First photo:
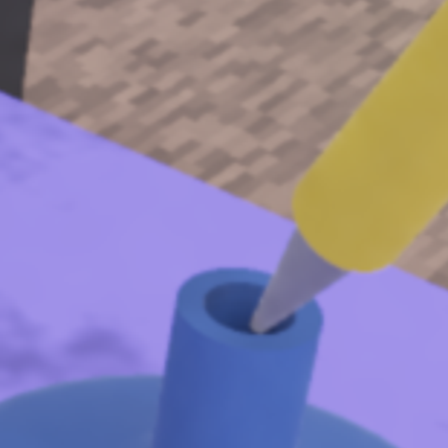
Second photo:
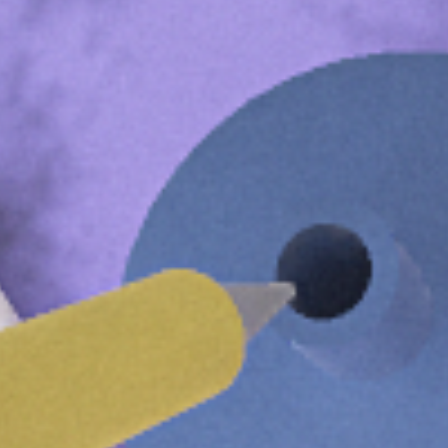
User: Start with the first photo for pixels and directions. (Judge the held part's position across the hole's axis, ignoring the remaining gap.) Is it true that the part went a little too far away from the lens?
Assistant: No

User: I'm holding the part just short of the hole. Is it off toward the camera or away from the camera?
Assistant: It's off toward the camera.

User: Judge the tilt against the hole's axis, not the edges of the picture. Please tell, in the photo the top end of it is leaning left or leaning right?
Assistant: right

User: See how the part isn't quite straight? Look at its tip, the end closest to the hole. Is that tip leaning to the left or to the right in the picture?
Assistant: Left

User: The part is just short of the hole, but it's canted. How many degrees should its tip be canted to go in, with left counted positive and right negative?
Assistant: -19.3°

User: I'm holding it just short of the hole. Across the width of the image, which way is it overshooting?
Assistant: To the right.

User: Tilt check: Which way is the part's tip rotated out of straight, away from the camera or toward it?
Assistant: The tip is rotated 19.5° away from the camera.

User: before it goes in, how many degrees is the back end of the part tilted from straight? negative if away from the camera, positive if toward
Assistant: +19.5°

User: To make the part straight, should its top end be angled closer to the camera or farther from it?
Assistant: It should be angled farther from the camera.
